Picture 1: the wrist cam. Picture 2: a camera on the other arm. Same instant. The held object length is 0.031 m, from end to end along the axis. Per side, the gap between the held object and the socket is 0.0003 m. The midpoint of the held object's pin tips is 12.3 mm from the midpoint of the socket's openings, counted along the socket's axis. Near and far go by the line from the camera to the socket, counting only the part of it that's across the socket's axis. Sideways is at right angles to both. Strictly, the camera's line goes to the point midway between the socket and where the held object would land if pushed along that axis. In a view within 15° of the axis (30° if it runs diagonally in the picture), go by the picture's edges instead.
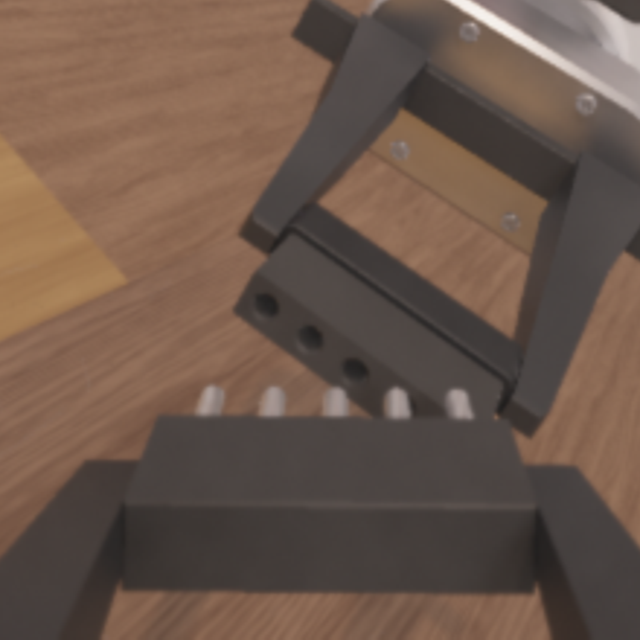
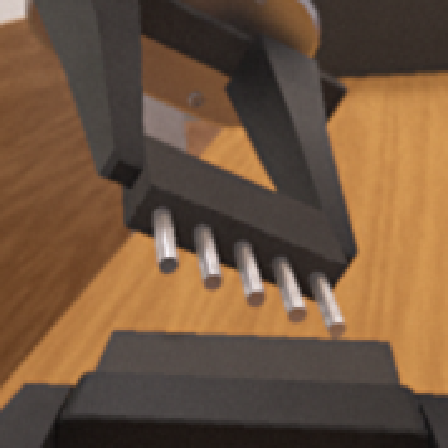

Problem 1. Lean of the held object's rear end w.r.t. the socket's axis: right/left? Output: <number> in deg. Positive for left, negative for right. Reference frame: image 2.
14

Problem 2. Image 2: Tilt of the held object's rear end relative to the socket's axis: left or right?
Left

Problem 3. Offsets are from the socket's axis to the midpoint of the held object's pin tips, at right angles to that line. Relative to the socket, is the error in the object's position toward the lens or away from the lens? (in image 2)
Toward the lens

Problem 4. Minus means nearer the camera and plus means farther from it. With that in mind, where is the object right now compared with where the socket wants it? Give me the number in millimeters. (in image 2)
-4 mm

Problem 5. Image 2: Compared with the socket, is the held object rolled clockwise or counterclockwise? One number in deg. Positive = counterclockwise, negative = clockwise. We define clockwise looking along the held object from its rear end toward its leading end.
28

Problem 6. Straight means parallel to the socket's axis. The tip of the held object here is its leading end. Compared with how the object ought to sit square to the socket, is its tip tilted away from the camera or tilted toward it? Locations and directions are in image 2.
Away from the camera

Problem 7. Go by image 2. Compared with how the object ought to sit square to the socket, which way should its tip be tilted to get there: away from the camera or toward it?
Toward it
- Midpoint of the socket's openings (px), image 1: (354, 373)
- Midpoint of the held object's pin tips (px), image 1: (335, 399)
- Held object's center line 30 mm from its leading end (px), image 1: (330, 546)
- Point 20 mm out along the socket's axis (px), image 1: (301, 460)
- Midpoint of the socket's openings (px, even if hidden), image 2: (249, 363)
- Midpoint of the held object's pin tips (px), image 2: (256, 299)
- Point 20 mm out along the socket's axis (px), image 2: (254, 302)
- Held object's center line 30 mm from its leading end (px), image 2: (226, 194)
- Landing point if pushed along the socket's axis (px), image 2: (253, 336)
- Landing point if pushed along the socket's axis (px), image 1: (364, 351)
